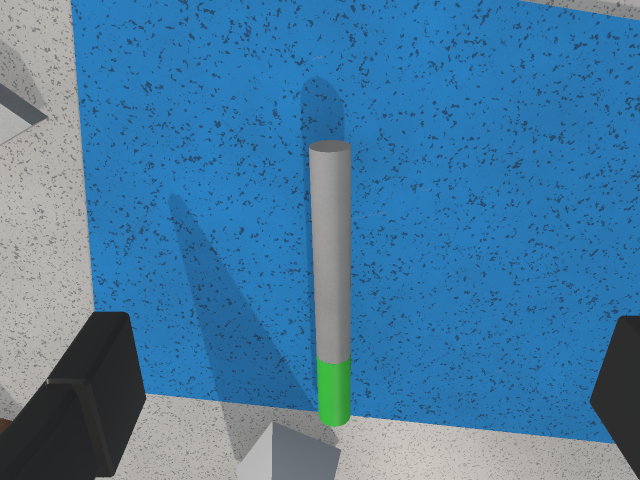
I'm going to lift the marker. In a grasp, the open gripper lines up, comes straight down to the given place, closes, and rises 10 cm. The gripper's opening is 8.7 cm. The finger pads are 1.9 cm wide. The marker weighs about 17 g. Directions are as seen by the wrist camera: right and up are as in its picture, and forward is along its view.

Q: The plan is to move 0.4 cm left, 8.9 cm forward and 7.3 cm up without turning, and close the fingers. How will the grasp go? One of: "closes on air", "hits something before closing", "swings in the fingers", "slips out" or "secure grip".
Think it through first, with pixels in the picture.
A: Open fingertips: (216, 102) and (452, 104)
Their height above the table: 0.6 cm
Way in: clear.
Between the pads: nothing. They close 0.6 cm to the side of it.
Answer: closes on air

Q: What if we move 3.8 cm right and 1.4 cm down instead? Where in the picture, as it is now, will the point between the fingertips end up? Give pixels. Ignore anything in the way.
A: (574, 435)

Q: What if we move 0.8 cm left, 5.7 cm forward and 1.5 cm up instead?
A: (326, 265)

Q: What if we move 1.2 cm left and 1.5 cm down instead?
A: (305, 437)

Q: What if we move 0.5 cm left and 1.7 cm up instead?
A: (342, 268)

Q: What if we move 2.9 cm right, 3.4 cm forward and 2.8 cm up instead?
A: (470, 218)

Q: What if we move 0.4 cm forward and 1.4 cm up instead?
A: (368, 284)

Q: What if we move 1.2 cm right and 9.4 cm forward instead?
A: (377, 299)

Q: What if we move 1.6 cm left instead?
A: (284, 359)
